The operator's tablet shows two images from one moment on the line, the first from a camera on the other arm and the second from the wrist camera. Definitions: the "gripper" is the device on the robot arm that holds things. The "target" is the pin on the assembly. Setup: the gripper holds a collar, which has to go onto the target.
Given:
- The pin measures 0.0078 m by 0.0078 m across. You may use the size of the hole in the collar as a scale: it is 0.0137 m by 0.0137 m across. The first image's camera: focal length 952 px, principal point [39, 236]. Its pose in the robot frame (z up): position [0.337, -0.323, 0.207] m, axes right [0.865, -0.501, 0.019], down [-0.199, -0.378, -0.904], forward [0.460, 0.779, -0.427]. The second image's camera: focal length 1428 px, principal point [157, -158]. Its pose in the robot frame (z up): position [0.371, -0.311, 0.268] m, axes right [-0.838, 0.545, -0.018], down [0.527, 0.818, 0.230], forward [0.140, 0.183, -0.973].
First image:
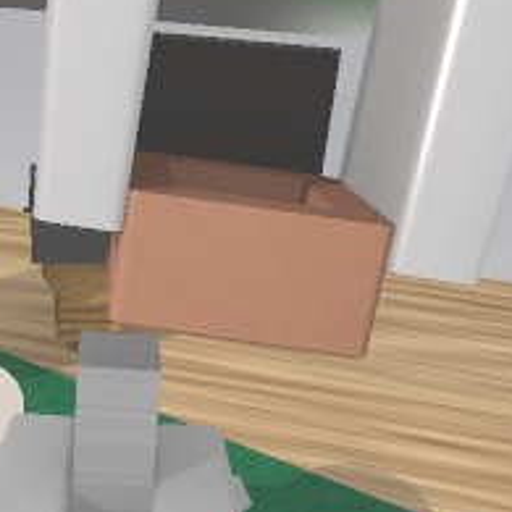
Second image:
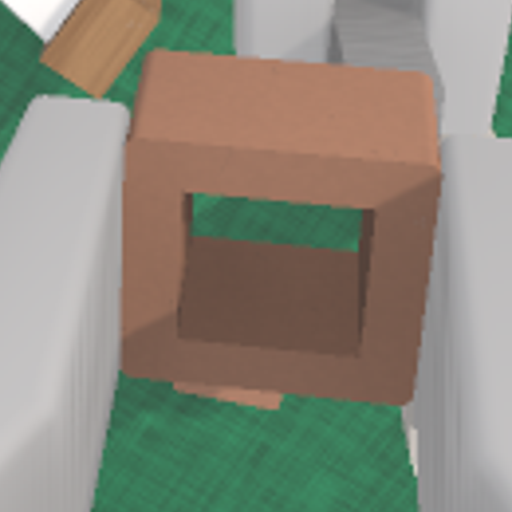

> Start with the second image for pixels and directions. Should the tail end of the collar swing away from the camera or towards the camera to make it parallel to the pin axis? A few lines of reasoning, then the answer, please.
Leading end at [279, 175]
10 mm back along its center line: [274, 259]
If it were straight, that would be at [288, 249]
The difference has a component of 8.3 px away from the camera
At about 11.63 px/mm, that's 8.3 / 11.63 = 0.7 mm
Its tail end leans asin(0.7 / 10) = 4° that way, so its leading end points towards the camera
=> Towards

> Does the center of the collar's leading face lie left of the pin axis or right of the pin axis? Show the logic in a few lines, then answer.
Leading end at [279, 175], pin at [393, 130]
Gap along the axis ≈ 4.8 mm
Pushed straight on, it lands at [275, 144]
Its miss has a component of 118.8 px left
Scale that way ≈ 12.08 px/mm
Offset = 118.8 / 12.08 = 9.8 mm
=> Left

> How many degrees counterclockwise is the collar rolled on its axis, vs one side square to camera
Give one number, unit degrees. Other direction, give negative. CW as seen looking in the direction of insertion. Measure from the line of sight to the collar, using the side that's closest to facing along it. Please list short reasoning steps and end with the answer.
Across its leading end, its midline runs from [141, 163] to [419, 188]
Square to the camera, that would run from [141, 164] to [419, 187]
So it's rolled about 1° clockwise
=> -1

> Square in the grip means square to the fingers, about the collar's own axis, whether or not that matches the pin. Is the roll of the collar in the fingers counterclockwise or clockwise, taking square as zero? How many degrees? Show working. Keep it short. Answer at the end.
Across its leading end, its midline runs from [141, 163] to [419, 188]
Square in the fingers, that would run from [141, 163] to [419, 188]
So it's rolled about 0°
=> 0 deg

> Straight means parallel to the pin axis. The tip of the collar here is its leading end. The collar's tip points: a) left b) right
b

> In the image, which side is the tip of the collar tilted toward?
Right
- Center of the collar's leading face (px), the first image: [222, 302]
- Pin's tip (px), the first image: [119, 349]
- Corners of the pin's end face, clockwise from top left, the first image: [80, 330], [158, 334], [161, 371], [77, 366]
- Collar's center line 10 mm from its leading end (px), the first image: [241, 201]
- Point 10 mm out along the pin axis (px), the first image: [124, 253]
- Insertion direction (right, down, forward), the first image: [-0.02, 0.94, 0.34]
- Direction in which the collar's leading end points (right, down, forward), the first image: [-0.13, 0.96, 0.25]
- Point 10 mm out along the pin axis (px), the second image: [412, 197]
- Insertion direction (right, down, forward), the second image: [0.01, -0.32, 0.95]
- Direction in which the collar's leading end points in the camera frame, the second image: [0.12, -0.41, 0.91]
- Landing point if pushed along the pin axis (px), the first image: [218, 347]
